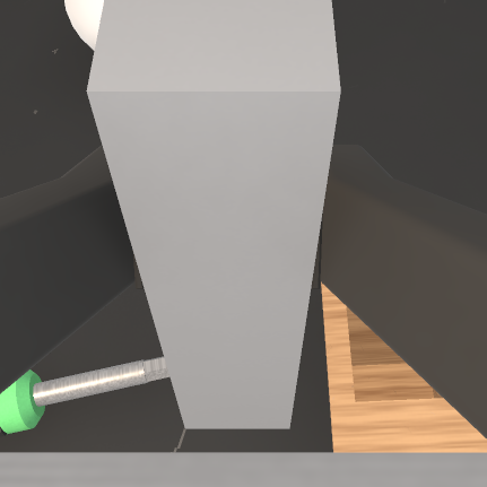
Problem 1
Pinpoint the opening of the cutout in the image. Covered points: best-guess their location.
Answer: (401, 349)
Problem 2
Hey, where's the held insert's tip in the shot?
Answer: (238, 377)
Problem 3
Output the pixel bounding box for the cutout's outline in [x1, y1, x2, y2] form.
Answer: [346, 301, 462, 402]
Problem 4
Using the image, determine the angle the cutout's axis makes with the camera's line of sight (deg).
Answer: 23°
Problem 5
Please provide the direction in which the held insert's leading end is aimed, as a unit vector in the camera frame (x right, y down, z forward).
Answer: [0.00, 0.56, 0.83]
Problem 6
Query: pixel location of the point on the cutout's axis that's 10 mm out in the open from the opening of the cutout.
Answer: (404, 333)
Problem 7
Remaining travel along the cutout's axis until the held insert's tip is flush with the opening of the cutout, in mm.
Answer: 13.7 mm
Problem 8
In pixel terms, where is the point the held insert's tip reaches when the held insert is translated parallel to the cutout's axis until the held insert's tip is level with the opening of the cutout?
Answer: (245, 397)
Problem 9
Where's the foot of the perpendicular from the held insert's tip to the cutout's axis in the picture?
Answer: (405, 327)
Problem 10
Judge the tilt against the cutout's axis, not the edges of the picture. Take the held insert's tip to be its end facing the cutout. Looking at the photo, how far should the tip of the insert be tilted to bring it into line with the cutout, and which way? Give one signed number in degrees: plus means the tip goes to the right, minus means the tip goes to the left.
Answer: 7°
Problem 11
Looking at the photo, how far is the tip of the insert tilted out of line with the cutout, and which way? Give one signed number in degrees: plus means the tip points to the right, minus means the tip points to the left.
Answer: -7°
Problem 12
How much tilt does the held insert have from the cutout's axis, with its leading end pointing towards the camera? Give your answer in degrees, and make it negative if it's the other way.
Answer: 0
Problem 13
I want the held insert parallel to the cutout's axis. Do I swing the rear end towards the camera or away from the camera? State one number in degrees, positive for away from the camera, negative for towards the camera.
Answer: 0
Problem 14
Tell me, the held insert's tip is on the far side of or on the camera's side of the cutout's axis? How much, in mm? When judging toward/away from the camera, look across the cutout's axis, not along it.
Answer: Camera's side, 10.1 mm
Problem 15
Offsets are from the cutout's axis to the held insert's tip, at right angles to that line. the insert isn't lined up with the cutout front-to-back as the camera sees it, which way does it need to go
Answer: back, away from the camera
